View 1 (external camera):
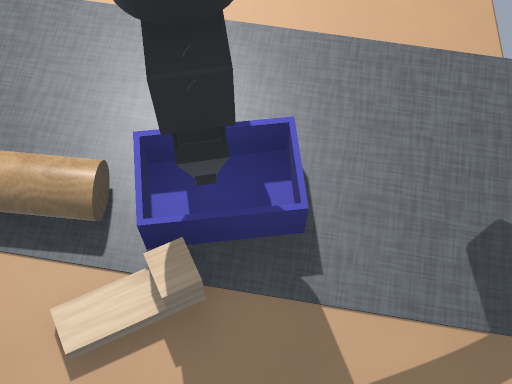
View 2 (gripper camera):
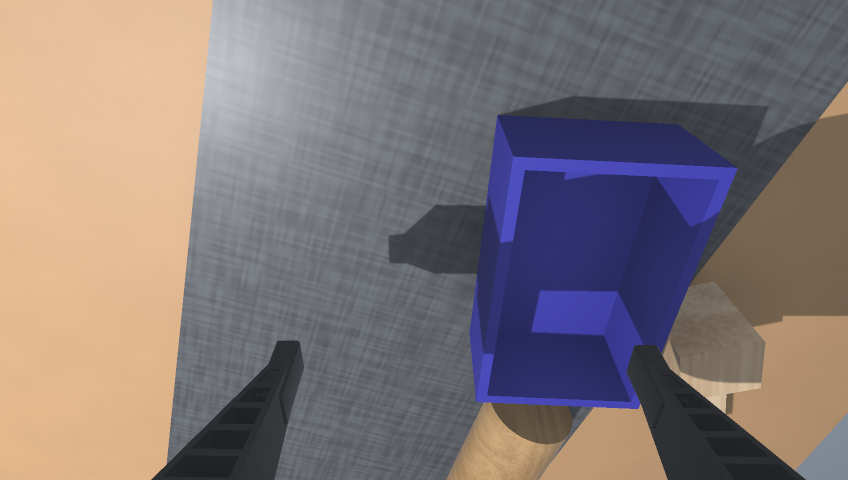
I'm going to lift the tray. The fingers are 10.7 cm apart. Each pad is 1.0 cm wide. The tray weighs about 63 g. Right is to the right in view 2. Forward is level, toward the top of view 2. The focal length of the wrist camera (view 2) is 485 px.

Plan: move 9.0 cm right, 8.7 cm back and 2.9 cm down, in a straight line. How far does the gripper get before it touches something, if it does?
About 10.6 cm

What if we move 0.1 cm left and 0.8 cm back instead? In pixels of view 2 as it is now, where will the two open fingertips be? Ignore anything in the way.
(302, 372) and (620, 376)

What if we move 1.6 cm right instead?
(351, 354) and (679, 359)

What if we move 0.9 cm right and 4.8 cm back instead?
(341, 446) and (624, 451)

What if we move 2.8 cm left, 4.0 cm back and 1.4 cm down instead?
(252, 401) and (522, 404)

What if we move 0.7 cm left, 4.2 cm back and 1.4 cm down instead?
(306, 405) and (576, 409)

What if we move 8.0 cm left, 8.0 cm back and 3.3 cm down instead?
(170, 426) and (396, 429)

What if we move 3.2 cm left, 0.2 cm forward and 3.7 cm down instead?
(243, 282) and (515, 285)
